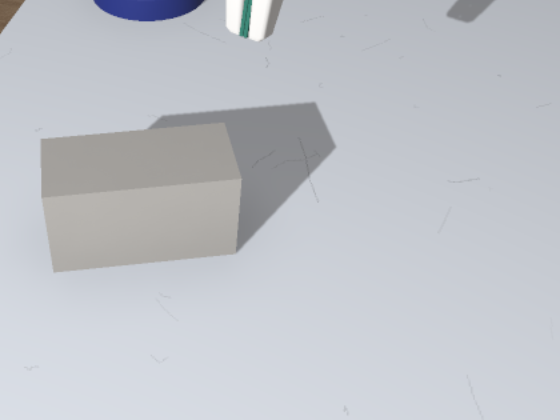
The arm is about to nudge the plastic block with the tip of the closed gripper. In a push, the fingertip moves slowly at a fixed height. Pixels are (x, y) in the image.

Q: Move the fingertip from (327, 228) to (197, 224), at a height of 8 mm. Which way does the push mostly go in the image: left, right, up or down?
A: left

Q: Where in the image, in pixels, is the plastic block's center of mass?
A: (139, 197)

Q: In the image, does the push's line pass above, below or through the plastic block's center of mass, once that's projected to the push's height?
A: Through it

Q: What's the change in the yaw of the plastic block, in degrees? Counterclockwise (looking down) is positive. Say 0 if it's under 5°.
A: 0
